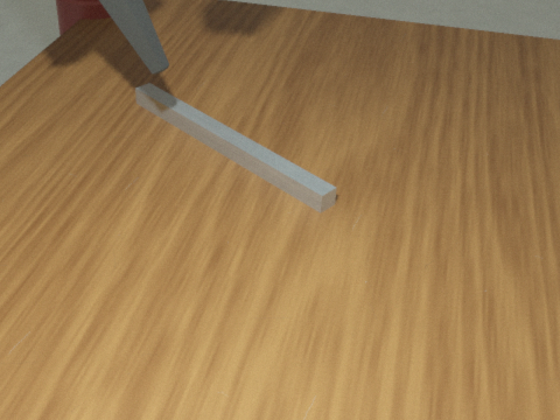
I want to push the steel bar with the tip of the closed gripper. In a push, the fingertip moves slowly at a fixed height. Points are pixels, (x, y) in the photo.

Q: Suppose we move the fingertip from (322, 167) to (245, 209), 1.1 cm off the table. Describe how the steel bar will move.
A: It slides, and turns clockwise by about 30° (seen from above).
